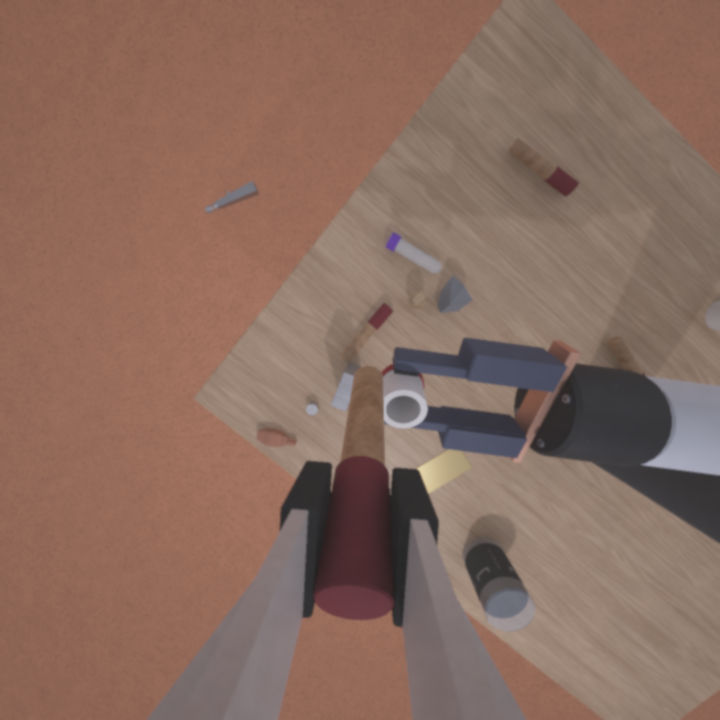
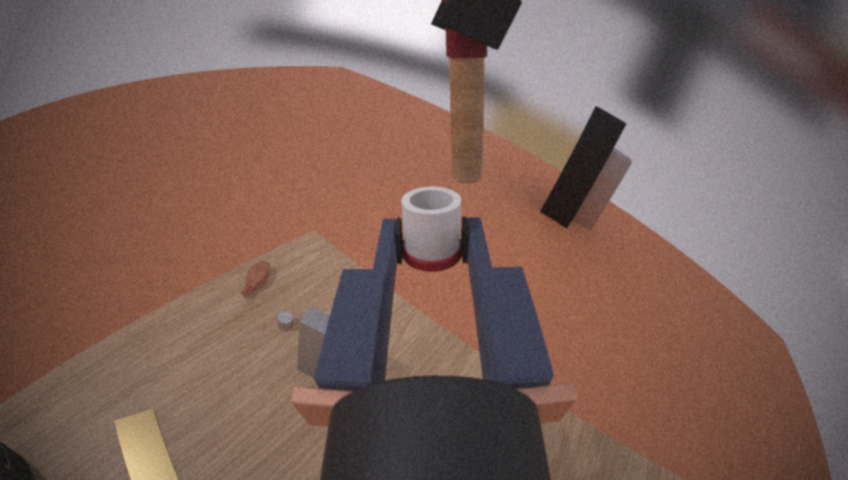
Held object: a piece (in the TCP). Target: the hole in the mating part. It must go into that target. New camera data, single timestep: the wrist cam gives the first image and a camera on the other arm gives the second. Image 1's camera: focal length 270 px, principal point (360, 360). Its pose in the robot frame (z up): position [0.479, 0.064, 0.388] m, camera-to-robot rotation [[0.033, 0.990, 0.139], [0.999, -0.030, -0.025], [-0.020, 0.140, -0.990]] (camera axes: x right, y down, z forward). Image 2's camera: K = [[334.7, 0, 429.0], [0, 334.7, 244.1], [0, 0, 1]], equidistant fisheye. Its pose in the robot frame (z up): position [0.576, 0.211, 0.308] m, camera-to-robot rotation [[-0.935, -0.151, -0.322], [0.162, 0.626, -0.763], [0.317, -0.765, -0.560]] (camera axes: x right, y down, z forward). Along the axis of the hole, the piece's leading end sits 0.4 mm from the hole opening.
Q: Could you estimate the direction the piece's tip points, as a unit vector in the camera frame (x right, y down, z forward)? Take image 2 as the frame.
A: [0.04, 0.80, 0.59]
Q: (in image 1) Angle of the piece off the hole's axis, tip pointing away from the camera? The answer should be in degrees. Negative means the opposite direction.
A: -1.6
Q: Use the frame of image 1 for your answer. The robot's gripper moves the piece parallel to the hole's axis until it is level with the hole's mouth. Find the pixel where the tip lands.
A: (368, 376)
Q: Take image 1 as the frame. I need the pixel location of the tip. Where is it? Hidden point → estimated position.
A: (368, 377)
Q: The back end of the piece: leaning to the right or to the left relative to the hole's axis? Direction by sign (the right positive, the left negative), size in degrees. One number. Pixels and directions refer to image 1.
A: 1.2
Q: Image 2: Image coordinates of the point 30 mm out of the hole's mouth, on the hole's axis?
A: (430, 135)
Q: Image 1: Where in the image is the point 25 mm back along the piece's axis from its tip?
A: (366, 406)
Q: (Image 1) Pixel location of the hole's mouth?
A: (403, 409)
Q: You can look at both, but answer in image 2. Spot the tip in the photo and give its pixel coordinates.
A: (466, 178)
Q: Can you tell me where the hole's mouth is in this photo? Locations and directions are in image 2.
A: (431, 199)
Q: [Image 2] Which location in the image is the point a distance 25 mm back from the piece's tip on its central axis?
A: (467, 131)
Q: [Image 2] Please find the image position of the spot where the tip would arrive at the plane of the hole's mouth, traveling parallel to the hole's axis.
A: (466, 178)
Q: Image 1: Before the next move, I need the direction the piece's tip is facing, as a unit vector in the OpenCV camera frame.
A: [0.06, -0.48, 0.88]
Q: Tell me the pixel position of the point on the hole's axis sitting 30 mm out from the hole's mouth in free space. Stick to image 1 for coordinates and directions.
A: (406, 449)
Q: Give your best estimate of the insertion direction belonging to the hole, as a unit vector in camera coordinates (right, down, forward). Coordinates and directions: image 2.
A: [0.02, 0.82, 0.57]
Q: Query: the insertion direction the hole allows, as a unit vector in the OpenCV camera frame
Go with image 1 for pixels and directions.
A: [0.09, -0.45, 0.89]
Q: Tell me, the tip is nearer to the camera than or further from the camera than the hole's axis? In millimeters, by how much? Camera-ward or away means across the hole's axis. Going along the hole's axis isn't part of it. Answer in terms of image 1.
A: 22 mm nearer
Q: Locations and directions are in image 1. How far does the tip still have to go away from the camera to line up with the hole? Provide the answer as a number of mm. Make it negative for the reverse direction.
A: 22
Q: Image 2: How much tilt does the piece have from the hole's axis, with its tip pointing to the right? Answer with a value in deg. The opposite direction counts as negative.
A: 1.3
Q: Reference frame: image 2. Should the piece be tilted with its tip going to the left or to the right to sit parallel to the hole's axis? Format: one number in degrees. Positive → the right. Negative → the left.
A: -1.3
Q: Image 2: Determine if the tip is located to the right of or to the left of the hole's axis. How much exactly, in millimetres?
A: 17 mm right
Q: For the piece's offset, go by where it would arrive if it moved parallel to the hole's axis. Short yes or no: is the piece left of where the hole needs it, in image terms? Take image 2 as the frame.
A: No
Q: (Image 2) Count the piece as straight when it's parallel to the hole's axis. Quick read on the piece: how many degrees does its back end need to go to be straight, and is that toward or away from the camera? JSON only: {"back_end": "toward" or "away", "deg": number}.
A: {"back_end": "away", "deg": 1.6}
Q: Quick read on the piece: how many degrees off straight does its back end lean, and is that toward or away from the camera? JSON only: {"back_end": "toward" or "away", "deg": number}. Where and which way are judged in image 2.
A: {"back_end": "toward", "deg": 1.6}
